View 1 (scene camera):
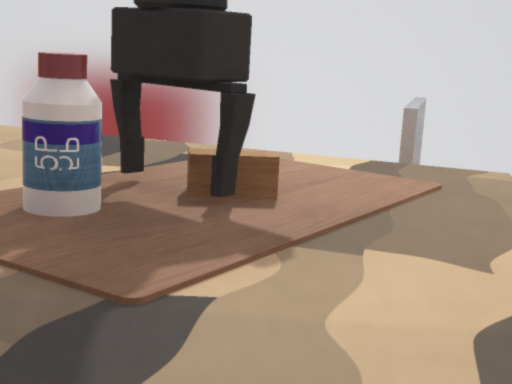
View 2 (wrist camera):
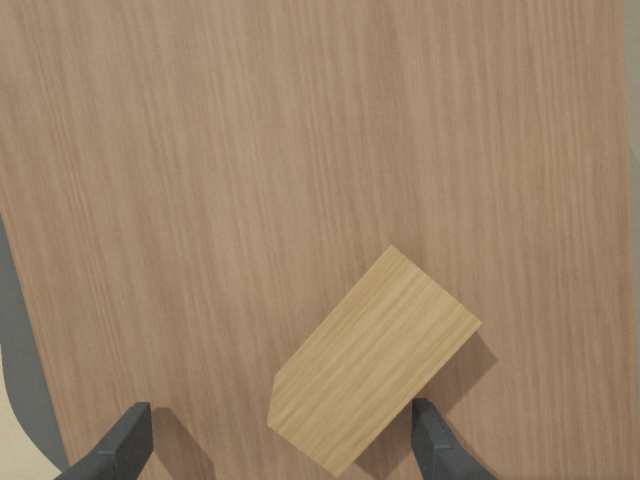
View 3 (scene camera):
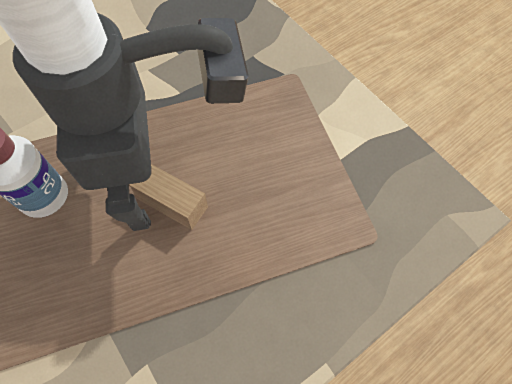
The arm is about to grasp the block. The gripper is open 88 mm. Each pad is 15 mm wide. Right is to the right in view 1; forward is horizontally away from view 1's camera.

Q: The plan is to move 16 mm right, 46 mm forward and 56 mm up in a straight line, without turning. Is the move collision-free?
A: No.
